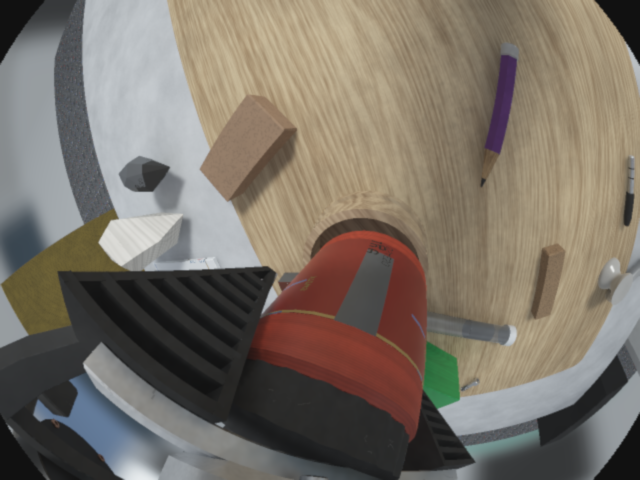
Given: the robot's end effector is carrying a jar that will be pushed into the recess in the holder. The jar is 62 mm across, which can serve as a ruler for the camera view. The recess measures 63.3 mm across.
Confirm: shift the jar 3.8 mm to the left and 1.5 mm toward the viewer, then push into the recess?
No. Swing the jar's tail end 5° to the right and 4° away from the viewer, pivoting on its leading end. Then make that move, and push it straight in.

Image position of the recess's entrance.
[363, 270]

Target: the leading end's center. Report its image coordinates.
[367, 284]

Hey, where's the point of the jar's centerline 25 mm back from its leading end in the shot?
[355, 315]

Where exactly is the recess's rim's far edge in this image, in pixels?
[354, 308]

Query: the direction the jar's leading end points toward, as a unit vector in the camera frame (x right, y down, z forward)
[0.37, -0.38, 0.85]

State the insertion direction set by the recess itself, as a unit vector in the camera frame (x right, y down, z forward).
[0.30, -0.46, 0.84]

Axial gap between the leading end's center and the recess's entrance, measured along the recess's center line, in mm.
9.7 mm

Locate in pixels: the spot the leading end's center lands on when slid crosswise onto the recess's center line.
[360, 280]

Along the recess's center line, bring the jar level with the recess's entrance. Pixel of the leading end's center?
[369, 273]
